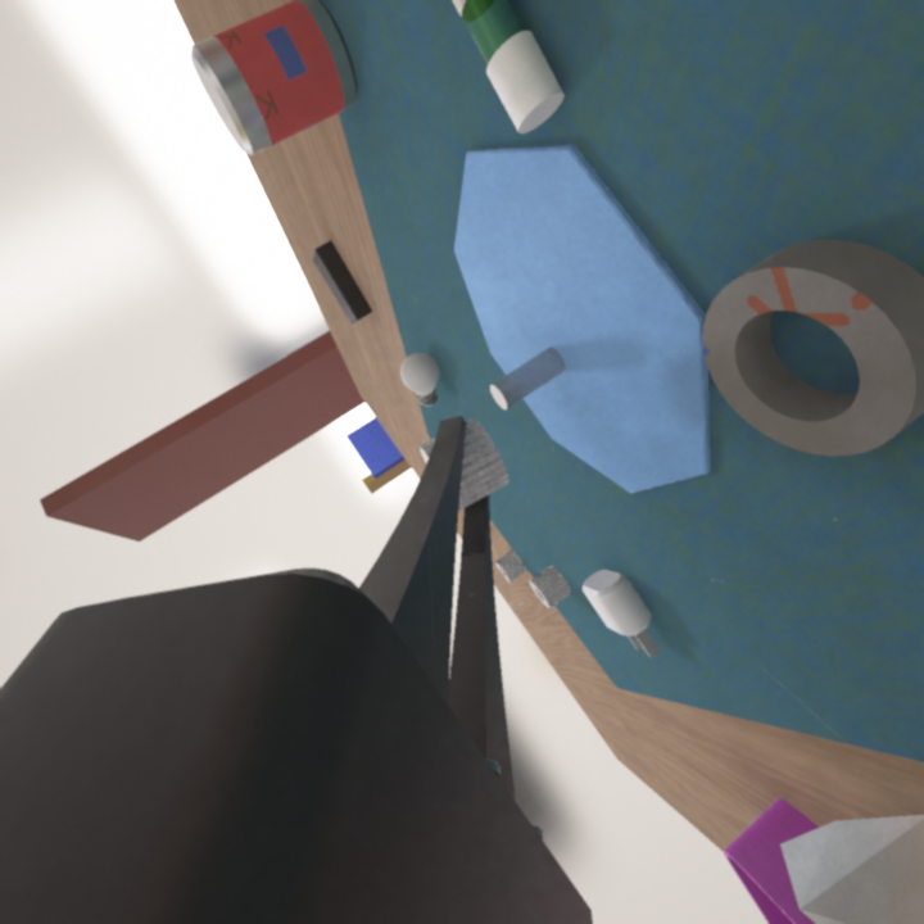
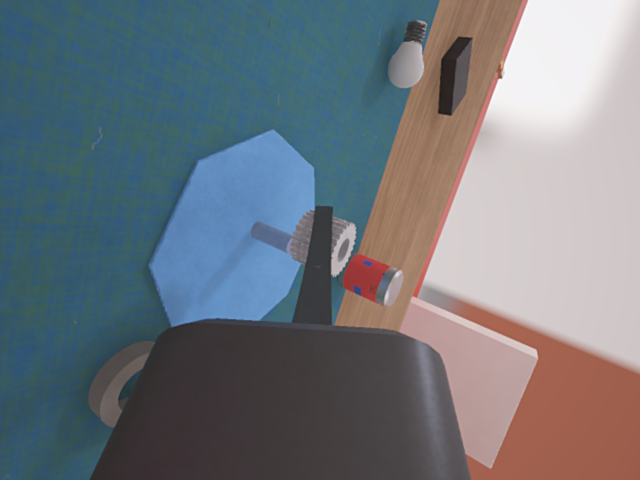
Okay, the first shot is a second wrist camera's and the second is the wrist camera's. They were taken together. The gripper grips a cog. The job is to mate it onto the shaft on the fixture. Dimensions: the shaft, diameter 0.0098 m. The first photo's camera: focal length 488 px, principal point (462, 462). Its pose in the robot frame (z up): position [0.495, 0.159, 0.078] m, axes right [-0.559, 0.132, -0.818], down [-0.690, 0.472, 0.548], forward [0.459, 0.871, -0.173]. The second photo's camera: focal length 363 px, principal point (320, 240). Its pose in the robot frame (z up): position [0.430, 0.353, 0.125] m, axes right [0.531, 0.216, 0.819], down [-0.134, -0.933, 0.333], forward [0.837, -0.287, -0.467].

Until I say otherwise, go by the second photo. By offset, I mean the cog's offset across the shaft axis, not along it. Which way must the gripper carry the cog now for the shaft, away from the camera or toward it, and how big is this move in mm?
Away from the camera, 12.8 mm.
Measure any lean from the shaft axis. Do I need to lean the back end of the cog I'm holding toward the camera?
Yes.
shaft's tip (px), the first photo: (498, 397)
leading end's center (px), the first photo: (489, 451)
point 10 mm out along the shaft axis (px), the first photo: (474, 413)
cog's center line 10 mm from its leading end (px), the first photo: (464, 465)
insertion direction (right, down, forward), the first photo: [0.82, -0.55, 0.17]
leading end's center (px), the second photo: (304, 235)
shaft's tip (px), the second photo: (292, 245)
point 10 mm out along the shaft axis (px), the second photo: (308, 252)
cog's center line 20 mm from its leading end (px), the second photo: (342, 249)
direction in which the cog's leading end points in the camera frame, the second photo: [-0.86, -0.34, 0.37]
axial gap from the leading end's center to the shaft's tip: 11.9 mm
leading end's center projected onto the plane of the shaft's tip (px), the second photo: (285, 227)
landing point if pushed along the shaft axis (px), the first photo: (516, 433)
